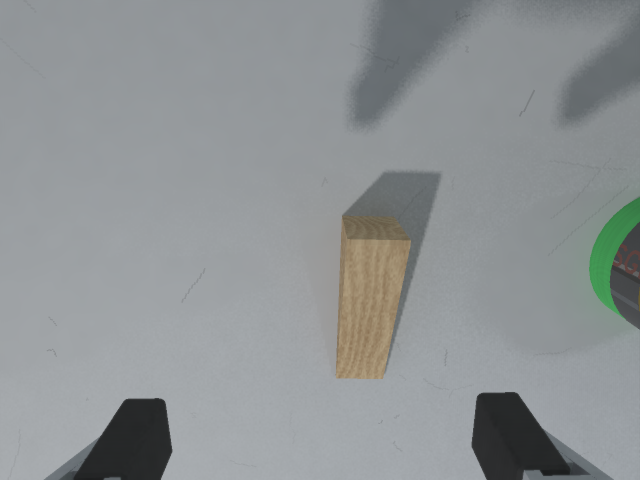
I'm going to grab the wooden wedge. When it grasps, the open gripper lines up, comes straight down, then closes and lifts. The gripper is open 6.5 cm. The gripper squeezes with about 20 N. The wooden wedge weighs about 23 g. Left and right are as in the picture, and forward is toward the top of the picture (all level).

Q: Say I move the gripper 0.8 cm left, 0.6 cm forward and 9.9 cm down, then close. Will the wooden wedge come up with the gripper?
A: No
